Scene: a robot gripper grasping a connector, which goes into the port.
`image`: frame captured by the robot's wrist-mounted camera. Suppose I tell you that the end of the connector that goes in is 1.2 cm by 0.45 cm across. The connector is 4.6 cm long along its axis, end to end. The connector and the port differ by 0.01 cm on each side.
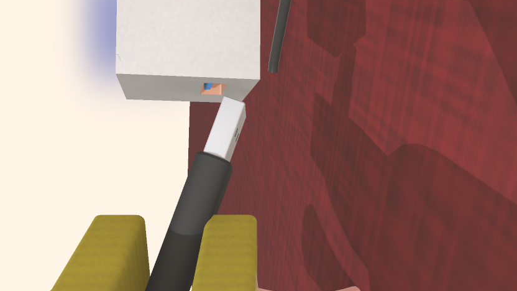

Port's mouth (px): (213, 89)
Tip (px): (235, 106)
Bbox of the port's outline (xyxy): [199, 82, 228, 94]
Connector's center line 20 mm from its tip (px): (202, 197)
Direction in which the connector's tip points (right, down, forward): [0.33, -0.93, 0.14]
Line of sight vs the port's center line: 79°
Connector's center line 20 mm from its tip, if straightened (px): (235, 202)
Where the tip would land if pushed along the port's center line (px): (235, 89)
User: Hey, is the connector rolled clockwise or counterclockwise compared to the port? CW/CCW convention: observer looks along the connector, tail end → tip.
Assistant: Counterclockwise
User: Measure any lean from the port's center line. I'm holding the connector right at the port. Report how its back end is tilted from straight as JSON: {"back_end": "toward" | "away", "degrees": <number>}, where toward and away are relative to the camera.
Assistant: {"back_end": "toward", "degrees": 4}
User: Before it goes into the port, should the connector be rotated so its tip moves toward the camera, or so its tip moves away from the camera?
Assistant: It should be rotated so its tip moves toward the camera.
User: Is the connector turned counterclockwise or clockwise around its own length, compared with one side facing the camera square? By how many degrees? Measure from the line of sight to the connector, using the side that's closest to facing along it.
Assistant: 7° counterclockwise
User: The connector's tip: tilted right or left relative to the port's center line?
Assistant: Right
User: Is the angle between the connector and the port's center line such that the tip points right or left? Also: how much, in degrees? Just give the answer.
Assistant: 19° right
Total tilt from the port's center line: 20°
